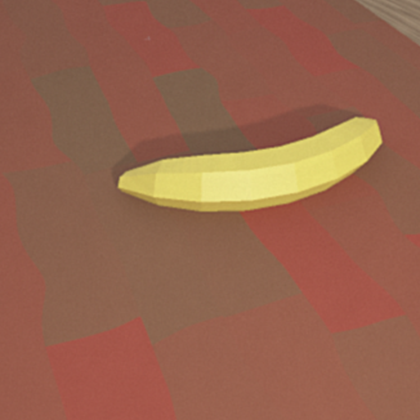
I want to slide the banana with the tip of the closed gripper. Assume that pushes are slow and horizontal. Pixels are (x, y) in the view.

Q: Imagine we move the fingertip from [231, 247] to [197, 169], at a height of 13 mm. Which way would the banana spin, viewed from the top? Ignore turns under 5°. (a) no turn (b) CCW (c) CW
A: c
